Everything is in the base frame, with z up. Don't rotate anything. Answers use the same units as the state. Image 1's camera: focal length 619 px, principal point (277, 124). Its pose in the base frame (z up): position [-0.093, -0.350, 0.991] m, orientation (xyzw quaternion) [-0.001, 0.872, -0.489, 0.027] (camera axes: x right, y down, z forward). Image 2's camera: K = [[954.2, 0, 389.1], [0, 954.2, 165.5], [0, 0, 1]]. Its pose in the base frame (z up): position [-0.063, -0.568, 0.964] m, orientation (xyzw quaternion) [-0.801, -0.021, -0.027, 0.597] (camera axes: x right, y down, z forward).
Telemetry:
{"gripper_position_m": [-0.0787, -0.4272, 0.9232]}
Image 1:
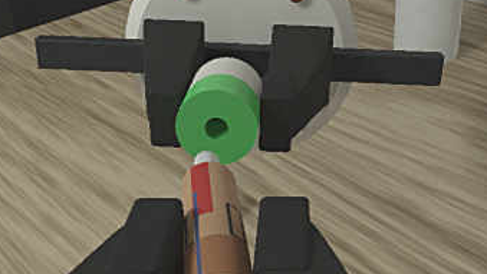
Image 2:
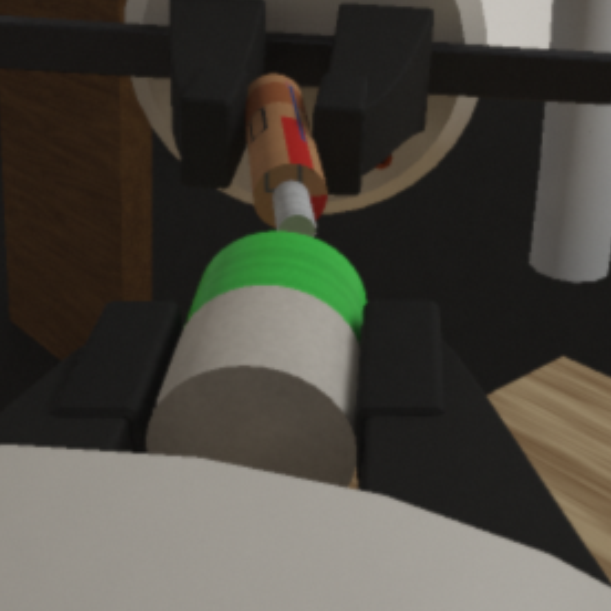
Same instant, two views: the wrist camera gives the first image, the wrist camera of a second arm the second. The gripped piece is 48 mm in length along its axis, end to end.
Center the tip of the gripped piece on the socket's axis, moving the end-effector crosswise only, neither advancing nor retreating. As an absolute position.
[-0.0786, -0.4272, 0.9230]

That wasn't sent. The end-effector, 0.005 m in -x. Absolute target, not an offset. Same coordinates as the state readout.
[-0.0837, -0.4272, 0.9232]
